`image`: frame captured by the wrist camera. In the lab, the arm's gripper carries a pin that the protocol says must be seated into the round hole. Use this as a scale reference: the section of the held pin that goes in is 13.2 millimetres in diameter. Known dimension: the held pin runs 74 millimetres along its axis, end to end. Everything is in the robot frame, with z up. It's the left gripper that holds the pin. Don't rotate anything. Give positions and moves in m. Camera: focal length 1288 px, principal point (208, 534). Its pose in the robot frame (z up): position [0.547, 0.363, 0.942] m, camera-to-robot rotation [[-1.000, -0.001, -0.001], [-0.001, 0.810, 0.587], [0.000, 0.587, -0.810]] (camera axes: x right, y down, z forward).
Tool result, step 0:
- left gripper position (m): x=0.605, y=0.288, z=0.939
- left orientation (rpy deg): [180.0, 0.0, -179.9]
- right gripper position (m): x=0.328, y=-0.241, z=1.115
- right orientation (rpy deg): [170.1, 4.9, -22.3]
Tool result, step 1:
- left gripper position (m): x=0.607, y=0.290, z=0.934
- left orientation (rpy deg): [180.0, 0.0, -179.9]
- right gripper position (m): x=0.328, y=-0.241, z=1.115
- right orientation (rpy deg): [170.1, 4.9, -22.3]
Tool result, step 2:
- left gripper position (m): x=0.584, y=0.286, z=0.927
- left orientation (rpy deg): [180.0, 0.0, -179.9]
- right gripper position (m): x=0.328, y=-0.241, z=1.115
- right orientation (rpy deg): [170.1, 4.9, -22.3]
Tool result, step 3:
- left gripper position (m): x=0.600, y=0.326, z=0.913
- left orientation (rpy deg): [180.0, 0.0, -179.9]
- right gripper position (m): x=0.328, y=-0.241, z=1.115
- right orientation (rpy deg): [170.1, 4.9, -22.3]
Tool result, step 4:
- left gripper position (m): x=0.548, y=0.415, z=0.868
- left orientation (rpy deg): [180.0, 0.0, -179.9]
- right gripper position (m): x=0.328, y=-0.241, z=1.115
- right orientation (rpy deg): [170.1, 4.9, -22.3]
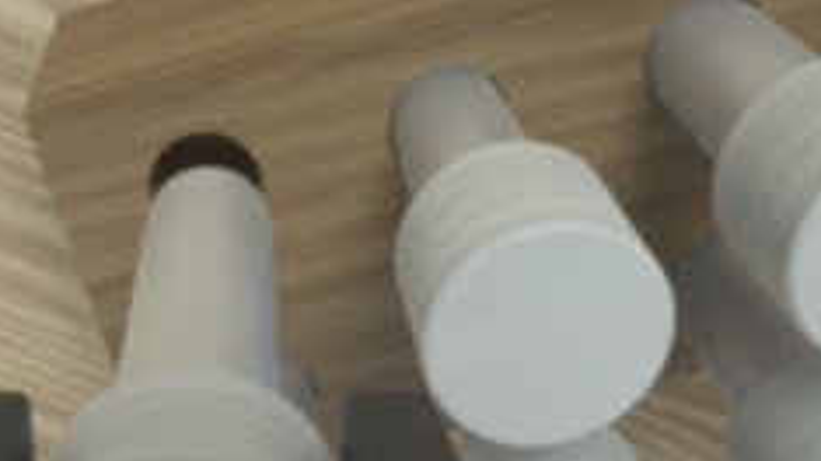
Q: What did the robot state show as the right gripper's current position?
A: x=0.328, y=-0.241, z=1.115

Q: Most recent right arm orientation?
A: [170.1, 4.9, -22.3]
